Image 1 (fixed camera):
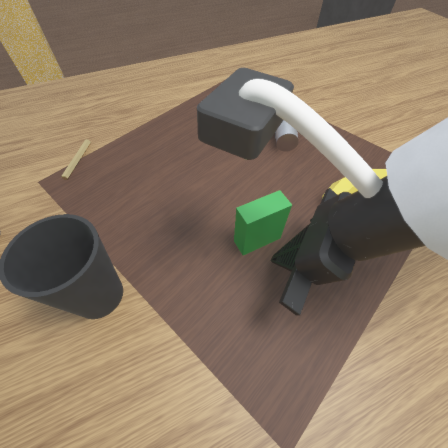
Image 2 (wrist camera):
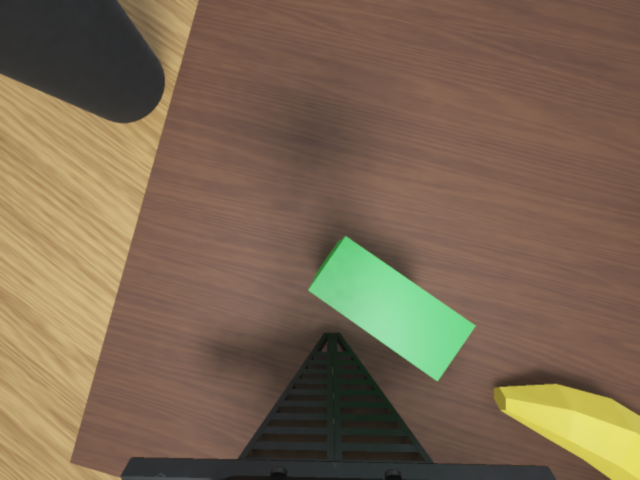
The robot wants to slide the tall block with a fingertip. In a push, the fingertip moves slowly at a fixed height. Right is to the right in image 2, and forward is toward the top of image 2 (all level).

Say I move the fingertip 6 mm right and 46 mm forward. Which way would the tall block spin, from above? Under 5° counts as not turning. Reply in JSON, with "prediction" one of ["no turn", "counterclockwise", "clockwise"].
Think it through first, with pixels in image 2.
The push goes from [332, 335] to [342, 249].
In image 2, it goes mostly up.
The center of mass is at [374, 292]. Projected to the push's height, it's at [366, 285].
The push's line passes left of the center of mass.
Pushing up, left of the center of mass, turns it clockwise.
Answer: {"prediction": "clockwise"}

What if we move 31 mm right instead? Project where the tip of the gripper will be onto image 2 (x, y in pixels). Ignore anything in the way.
[390, 336]

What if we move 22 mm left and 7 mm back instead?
[291, 348]
